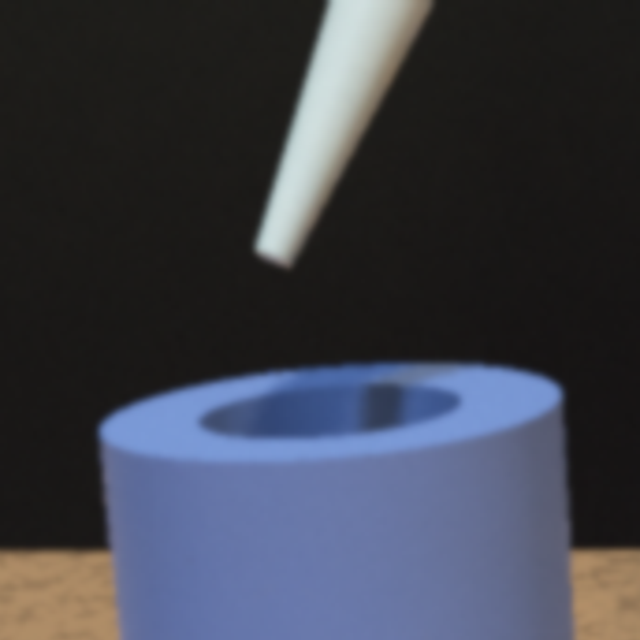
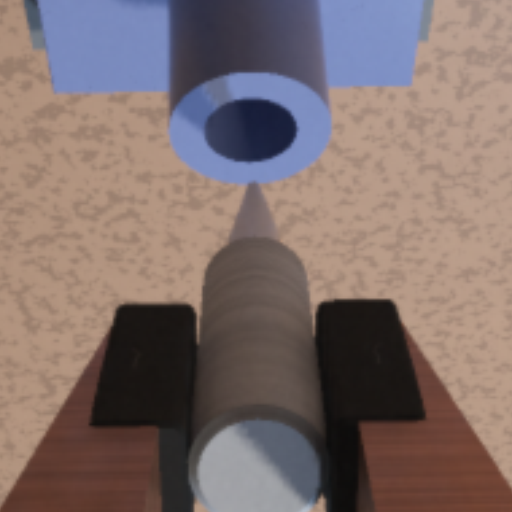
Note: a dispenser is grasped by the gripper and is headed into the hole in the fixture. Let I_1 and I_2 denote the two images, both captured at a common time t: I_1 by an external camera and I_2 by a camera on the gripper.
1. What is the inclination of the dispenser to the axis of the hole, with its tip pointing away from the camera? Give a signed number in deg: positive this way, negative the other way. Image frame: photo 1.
-19

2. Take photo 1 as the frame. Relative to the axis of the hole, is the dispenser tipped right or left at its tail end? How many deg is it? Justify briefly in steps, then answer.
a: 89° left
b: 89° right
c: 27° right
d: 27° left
Tip at (273, 257)
10 mm back along its center line: (344, 85)
If it were straight, that would be at (258, 70)
The difference has a component of 84.6 px right
At about 18.71 px/mm, that's 84.6 / 18.71 = 4.5 mm
Its tail end leans asin(4.5 / 10) = 27° that way, so its tip points left
=> c

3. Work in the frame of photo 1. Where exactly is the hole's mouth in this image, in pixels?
(329, 411)

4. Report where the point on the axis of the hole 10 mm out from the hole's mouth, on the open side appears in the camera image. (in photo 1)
(316, 228)

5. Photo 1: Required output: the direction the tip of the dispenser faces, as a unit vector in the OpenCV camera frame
[-0.38, 0.92, 0.01]

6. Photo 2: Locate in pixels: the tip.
(253, 187)

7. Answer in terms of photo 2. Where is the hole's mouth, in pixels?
(250, 131)

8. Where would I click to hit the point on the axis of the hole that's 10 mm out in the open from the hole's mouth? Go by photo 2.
(252, 180)

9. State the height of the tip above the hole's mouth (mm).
8.9

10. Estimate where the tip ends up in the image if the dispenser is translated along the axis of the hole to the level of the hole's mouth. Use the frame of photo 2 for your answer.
(251, 143)

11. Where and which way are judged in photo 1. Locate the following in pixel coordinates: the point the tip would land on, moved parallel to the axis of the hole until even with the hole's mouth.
(286, 420)

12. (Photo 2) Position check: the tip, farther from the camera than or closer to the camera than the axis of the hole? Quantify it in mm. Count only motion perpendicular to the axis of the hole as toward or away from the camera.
2.9 mm farther

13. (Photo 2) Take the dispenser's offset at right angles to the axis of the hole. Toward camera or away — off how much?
2.9 mm away from the camera.
